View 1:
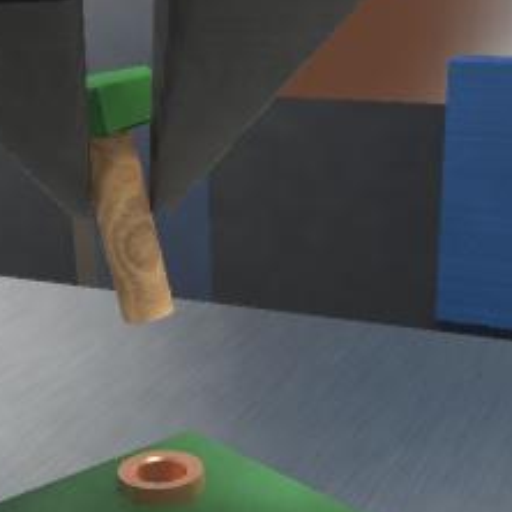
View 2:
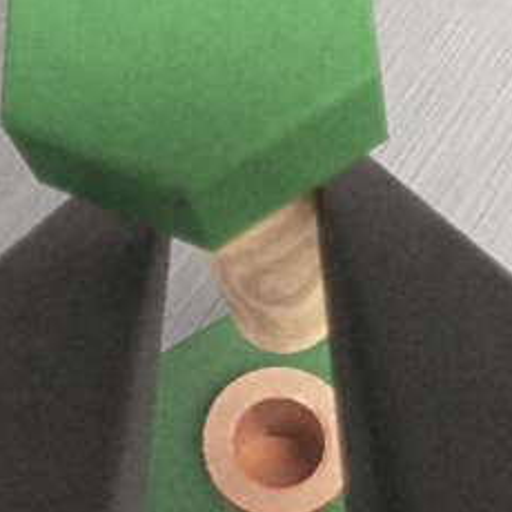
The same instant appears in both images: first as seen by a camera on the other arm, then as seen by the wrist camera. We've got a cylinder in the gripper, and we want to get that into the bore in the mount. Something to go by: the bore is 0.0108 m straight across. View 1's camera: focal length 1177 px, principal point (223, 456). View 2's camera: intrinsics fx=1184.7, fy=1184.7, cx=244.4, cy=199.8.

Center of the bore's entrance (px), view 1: (160, 469)
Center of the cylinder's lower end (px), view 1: (148, 314)
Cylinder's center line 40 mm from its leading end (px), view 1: (98, 110)
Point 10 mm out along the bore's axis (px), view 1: (157, 425)
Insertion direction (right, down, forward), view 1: [0.03, 0.90, 0.44]
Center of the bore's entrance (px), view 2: (279, 440)
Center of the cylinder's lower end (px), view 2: (285, 301)
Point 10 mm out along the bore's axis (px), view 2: (281, 417)
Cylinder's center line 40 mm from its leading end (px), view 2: (199, 52)
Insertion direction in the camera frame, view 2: [0.00, 0.43, 0.90]
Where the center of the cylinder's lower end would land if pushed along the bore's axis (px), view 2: (277, 396)
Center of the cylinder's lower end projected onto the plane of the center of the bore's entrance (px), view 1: (157, 458)

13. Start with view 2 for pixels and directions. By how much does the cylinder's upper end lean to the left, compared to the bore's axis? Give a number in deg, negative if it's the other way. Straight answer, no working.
10

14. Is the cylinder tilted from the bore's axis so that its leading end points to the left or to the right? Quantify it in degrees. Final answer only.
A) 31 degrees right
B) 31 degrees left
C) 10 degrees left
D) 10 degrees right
D

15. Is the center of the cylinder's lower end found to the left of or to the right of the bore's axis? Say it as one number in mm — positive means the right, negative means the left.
-0.7

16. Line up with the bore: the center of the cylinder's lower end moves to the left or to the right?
Right

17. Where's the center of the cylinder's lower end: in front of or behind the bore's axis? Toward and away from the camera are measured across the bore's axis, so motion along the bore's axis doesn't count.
Behind

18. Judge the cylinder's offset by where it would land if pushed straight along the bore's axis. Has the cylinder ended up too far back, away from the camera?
Yes

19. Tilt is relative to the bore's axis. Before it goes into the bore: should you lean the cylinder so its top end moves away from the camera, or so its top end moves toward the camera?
toward

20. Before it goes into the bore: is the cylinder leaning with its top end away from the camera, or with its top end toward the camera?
away
